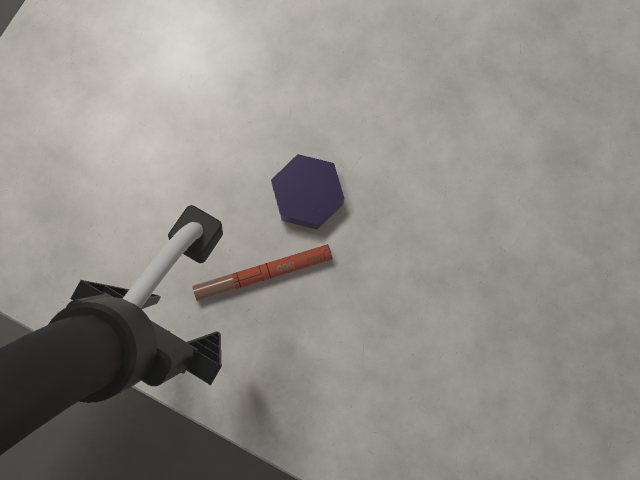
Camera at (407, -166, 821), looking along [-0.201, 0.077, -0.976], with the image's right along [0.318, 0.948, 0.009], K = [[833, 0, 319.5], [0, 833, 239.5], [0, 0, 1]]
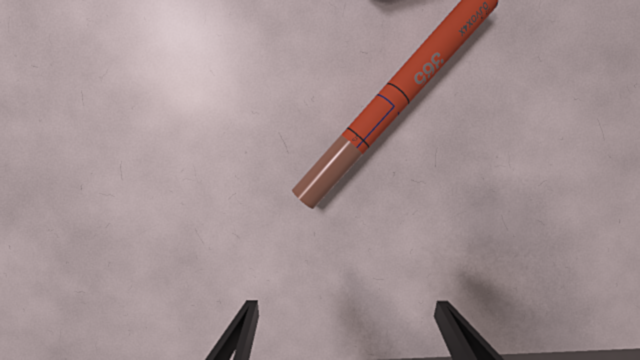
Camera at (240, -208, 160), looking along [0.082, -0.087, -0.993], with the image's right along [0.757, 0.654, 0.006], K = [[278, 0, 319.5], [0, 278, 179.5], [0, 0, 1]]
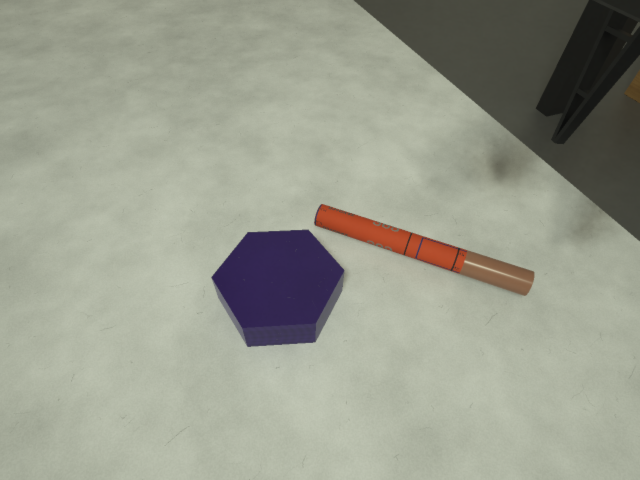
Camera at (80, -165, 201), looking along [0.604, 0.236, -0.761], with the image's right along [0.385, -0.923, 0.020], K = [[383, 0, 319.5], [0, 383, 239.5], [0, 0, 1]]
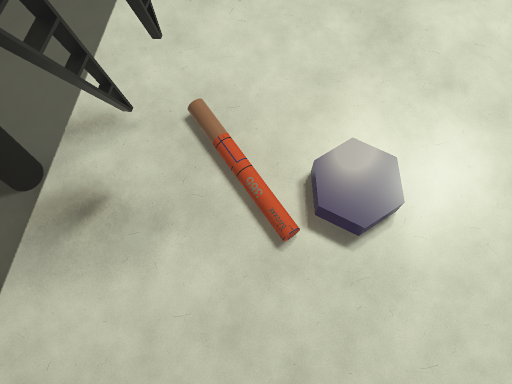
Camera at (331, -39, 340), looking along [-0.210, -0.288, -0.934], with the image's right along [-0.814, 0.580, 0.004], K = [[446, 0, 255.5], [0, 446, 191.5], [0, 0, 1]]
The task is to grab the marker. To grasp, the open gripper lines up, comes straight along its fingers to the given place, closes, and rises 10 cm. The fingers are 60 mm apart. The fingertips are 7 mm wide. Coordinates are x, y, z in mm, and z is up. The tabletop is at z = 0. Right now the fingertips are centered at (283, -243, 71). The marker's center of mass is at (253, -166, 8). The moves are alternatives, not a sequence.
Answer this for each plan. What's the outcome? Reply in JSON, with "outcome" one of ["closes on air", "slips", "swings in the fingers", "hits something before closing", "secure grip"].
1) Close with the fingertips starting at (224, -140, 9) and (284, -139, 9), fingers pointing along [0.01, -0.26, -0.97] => {"outcome": "secure grip"}
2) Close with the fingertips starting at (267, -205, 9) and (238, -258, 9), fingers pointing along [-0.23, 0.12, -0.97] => {"outcome": "slips"}
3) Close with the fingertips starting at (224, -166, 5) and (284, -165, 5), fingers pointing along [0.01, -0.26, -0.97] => {"outcome": "secure grip"}
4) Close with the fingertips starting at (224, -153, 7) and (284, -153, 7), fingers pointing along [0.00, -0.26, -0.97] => {"outcome": "secure grip"}
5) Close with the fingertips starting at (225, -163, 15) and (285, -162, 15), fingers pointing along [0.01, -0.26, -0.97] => {"outcome": "slips"}
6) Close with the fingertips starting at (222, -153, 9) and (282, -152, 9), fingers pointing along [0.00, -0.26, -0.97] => {"outcome": "secure grip"}
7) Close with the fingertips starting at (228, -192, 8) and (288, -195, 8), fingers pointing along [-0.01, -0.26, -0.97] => {"outcome": "secure grip"}
